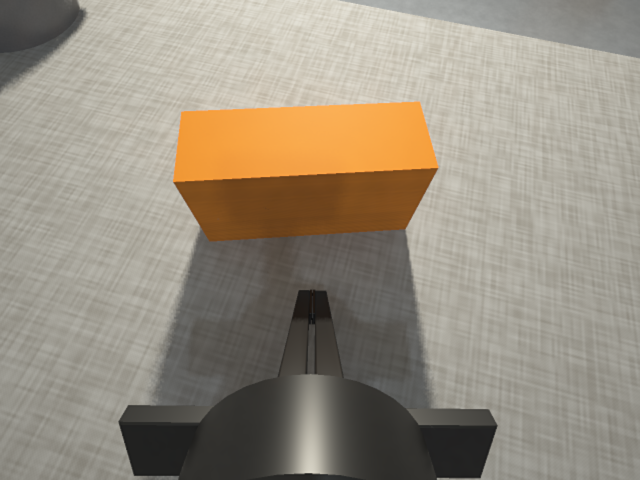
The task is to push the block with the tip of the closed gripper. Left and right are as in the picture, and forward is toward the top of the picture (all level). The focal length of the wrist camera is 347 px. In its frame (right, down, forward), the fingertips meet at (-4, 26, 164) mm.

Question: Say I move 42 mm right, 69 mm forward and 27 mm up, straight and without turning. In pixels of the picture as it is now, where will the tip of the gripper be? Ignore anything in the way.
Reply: (399, 142)

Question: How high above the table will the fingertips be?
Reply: 35 mm

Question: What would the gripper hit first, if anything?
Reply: The block
